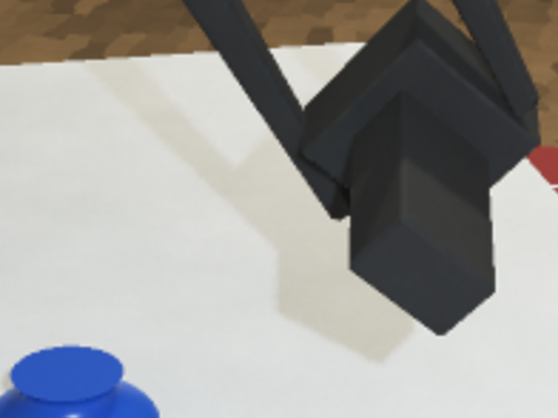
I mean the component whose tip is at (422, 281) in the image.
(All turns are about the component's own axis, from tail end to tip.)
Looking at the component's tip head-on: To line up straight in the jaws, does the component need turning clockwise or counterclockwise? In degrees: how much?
14° clockwise
